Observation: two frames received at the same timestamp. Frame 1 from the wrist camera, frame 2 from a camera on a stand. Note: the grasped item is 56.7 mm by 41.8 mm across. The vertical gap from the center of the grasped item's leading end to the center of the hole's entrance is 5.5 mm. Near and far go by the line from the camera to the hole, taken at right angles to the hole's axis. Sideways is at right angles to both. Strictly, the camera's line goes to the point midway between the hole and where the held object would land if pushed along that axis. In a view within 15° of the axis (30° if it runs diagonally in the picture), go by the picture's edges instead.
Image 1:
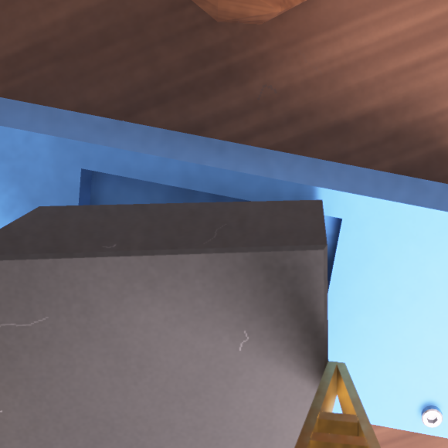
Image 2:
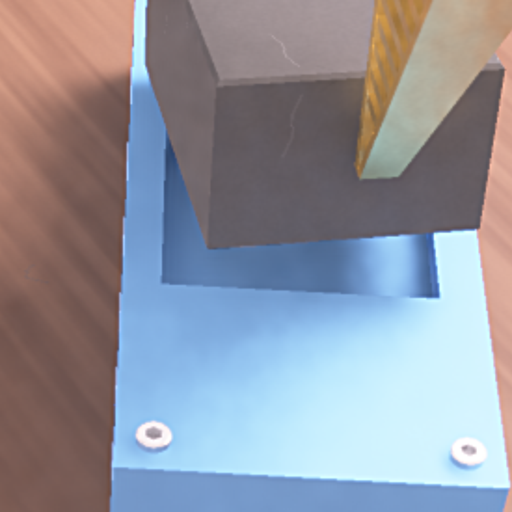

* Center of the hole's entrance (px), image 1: (200, 282)
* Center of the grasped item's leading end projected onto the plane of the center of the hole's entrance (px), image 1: (200, 283)
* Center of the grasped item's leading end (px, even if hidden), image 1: (192, 294)
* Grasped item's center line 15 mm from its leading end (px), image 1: (175, 330)

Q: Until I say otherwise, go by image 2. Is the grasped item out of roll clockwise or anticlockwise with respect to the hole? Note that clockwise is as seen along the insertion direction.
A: Anticlockwise

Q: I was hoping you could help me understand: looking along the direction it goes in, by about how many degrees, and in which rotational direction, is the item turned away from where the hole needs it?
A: 10.6° counterclockwise
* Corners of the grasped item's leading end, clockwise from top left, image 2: (148, 68), (381, 54), (473, 230), (210, 249)
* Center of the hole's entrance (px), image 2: (296, 172)

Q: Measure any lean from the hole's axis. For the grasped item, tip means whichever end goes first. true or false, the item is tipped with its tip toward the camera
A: true

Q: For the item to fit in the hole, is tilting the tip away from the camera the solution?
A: Yes
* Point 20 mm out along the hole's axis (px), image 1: (165, 328)
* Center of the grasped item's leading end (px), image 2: (301, 144)
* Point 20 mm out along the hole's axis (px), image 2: (310, 69)
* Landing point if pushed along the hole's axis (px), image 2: (298, 172)
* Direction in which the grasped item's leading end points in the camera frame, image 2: [-0.02, 0.76, 0.65]
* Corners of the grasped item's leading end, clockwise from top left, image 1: (44, 208), (319, 201), (321, 371), (68, 385)
